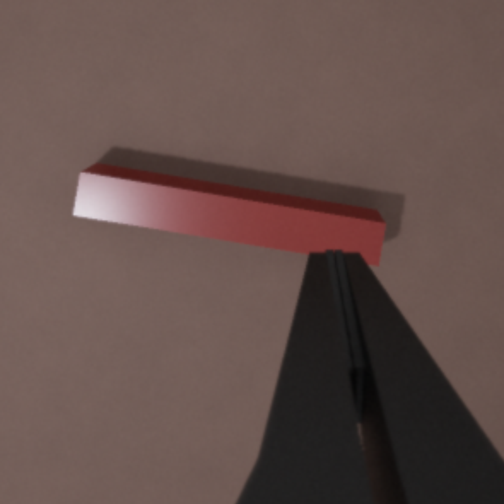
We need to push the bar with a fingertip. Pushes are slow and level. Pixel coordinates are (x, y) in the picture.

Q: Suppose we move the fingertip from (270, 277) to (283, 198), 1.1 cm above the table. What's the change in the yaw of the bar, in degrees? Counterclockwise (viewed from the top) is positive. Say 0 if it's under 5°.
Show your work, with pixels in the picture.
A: In the picture, it goes mostly up.
The center of mass is at (231, 212).
The push's line passes right of the center of mass.
Pushing up, right of the center of mass, turns it counterclockwise.
Answer: 19
